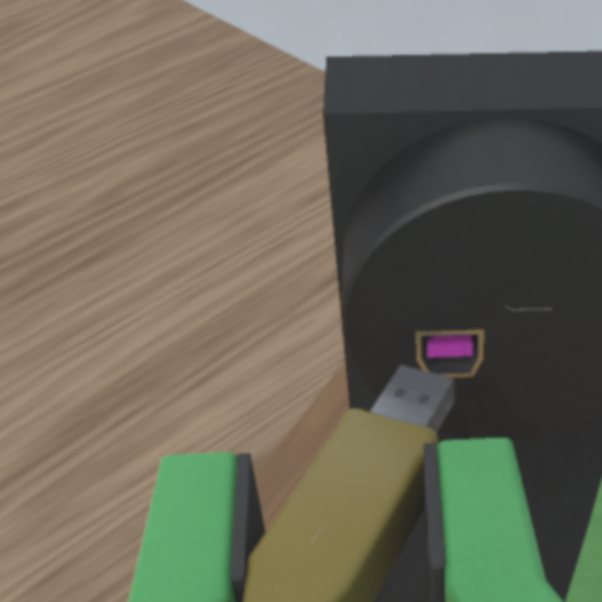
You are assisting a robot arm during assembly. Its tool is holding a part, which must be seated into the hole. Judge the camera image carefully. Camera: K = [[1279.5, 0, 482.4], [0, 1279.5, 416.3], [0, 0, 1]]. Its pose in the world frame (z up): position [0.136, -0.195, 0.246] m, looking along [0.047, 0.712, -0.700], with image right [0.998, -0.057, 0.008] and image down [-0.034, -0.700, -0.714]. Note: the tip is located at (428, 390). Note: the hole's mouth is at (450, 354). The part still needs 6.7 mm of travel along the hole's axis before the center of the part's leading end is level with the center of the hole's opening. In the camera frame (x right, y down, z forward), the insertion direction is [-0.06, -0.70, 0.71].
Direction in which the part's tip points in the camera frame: [0.35, -0.63, 0.69]
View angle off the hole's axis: 41.7 deg
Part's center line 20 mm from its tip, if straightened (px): (432, 495)
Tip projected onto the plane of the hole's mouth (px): (427, 358)
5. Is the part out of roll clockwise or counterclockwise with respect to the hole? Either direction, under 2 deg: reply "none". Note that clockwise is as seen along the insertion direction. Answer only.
none
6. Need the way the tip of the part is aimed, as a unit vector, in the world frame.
[0.40, 0.92, -0.03]
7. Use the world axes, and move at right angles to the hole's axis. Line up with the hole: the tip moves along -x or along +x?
+x
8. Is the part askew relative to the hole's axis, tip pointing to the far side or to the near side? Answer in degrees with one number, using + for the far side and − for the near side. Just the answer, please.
+2.4
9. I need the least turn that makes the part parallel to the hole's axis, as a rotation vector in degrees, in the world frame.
[2, 0, 24]
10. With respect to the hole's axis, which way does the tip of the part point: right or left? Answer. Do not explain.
Right
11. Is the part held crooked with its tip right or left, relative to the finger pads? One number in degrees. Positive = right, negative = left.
+24.9
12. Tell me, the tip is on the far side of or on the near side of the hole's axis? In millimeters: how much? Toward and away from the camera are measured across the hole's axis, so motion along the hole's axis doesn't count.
0.6 mm to the far side
